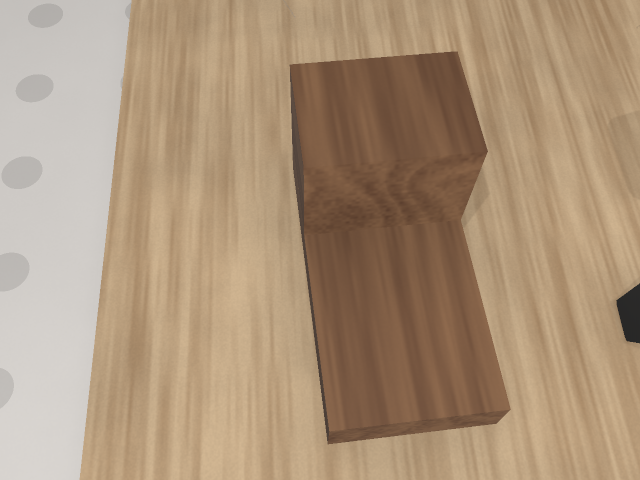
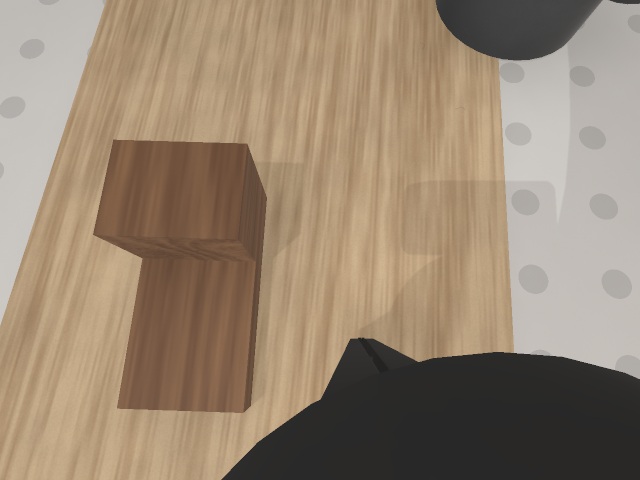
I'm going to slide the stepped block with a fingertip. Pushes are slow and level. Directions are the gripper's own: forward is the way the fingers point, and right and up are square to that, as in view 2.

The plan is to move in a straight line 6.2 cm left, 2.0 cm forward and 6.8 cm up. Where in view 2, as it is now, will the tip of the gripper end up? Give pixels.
(231, 205)

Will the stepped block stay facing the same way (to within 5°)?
No.
